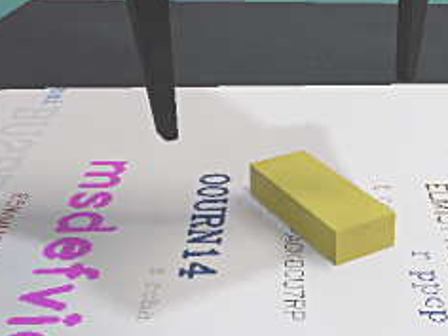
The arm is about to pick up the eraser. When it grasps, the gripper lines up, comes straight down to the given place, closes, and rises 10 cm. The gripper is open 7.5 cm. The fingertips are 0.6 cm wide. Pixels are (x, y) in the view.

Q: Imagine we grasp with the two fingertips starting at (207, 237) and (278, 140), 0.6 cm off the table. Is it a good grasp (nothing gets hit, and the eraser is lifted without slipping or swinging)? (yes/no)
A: no
